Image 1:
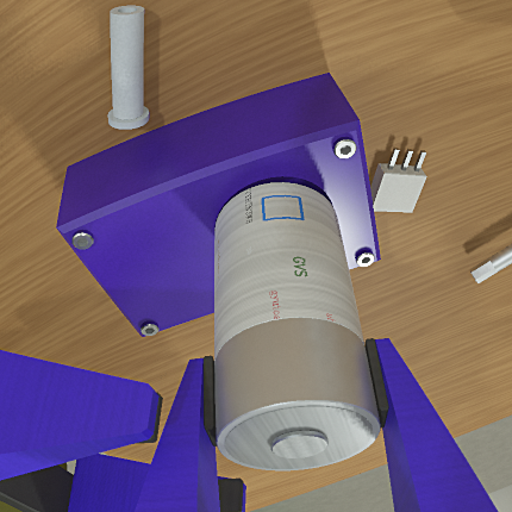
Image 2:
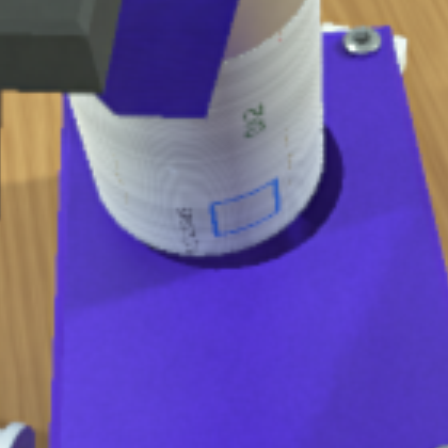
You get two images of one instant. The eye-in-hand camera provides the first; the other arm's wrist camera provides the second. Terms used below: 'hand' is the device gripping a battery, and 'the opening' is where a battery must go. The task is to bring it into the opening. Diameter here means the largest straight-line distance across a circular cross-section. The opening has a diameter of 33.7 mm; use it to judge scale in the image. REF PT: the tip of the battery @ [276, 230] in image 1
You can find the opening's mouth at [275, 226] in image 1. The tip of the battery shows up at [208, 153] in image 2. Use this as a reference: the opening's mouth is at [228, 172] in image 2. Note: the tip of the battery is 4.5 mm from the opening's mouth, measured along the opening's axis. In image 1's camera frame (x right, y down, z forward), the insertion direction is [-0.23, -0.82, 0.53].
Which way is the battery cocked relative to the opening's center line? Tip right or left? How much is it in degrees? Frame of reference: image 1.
6.9° right

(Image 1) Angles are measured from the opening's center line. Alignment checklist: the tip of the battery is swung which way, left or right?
right

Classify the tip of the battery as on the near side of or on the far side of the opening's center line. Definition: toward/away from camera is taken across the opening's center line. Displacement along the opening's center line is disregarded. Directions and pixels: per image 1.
Near side

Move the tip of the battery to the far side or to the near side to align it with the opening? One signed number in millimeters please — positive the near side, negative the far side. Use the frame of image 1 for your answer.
-2.5
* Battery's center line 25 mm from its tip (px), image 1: [284, 301]
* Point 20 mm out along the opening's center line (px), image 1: [290, 277]
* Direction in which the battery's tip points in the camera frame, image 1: [-0.11, -0.84, 0.53]
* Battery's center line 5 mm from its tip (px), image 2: [205, 134]
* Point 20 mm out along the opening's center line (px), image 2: [217, 79]
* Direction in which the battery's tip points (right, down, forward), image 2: [0.03, 0.61, 0.79]
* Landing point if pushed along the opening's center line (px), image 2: [211, 173]
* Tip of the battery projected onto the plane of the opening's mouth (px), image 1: [273, 219]
